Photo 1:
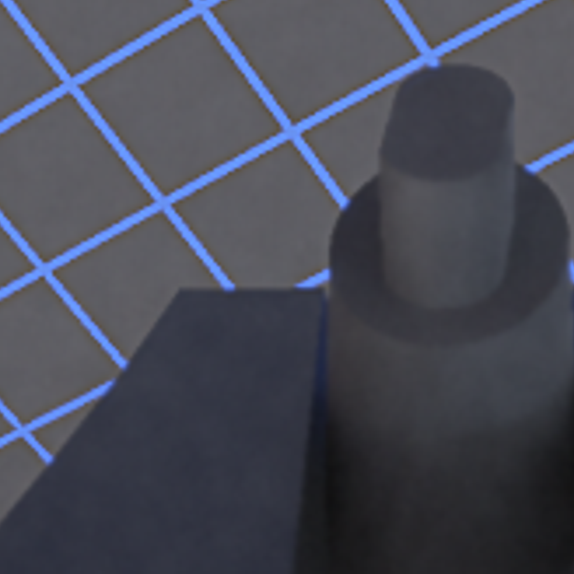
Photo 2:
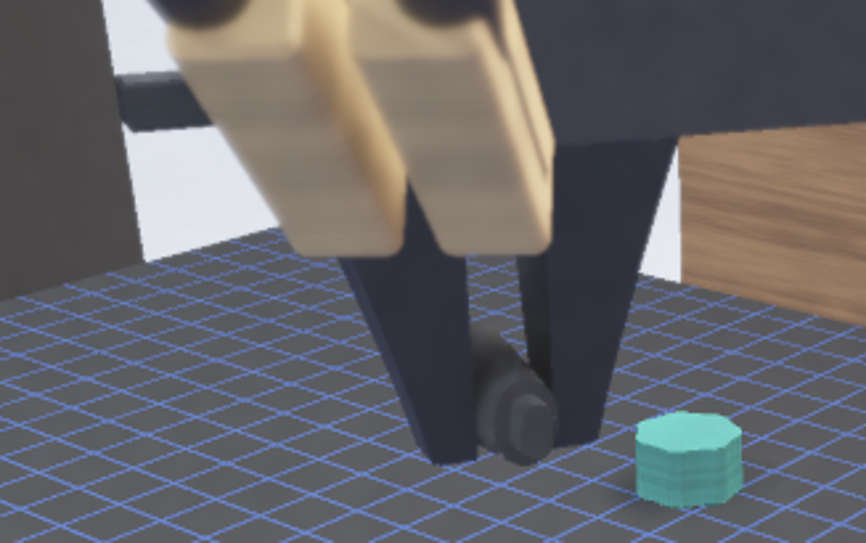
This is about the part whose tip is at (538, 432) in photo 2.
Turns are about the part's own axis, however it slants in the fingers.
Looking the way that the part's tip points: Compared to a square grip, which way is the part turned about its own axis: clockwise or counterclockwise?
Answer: Counterclockwise
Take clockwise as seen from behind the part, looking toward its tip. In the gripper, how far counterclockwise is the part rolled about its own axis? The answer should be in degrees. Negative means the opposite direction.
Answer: 8
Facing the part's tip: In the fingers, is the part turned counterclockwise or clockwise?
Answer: Clockwise
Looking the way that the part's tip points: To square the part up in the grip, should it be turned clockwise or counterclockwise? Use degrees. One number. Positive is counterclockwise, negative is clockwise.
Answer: -8
